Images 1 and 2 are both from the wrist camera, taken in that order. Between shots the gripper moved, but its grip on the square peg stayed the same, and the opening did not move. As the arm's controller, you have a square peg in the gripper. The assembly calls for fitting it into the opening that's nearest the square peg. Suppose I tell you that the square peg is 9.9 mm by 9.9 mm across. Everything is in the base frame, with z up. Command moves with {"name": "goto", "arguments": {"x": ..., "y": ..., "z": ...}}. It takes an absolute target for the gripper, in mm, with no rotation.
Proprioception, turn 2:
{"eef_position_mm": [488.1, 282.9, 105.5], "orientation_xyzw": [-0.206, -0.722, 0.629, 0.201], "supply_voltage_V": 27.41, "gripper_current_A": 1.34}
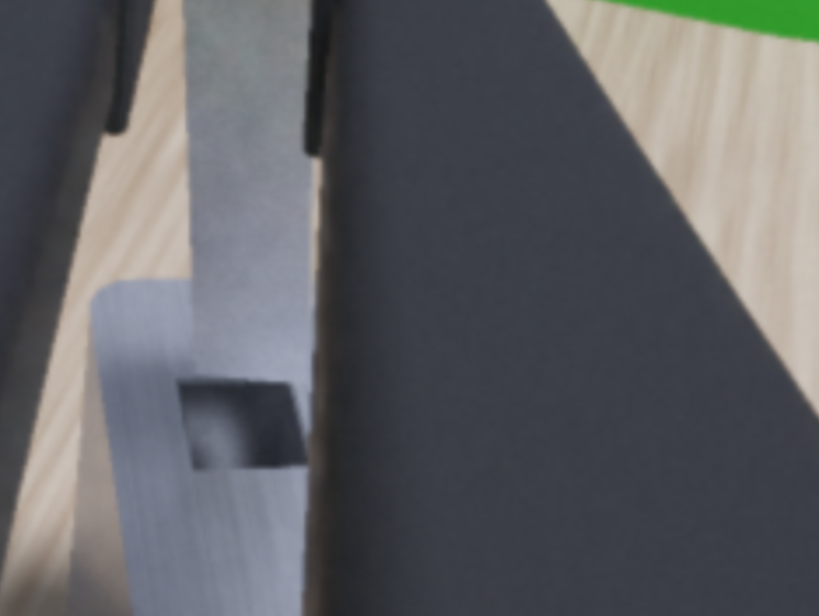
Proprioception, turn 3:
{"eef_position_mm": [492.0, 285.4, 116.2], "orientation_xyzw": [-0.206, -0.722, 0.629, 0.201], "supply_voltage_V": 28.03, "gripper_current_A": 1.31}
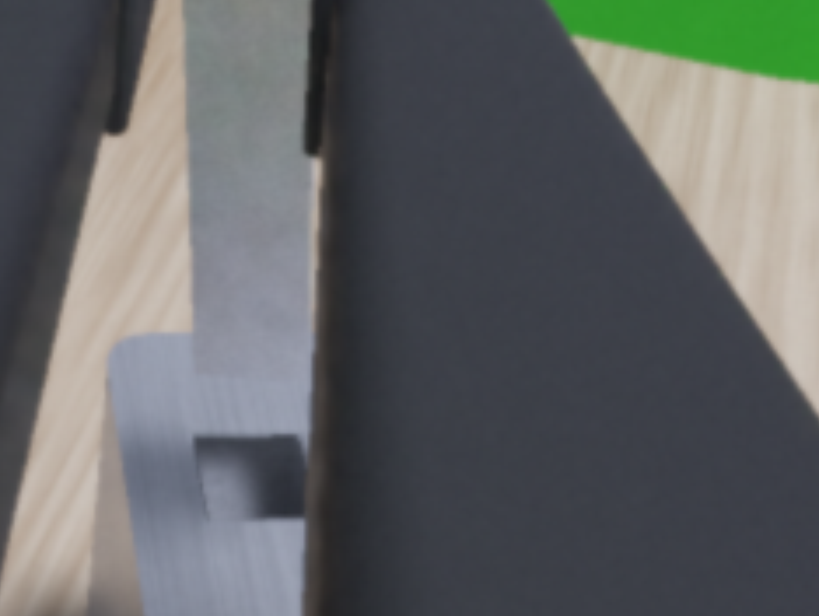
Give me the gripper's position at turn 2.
[488.1, 282.9, 105.5]
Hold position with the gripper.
{"name": "goto", "arguments": {"x": 492.0, "y": 285.4, "z": 116.2}}
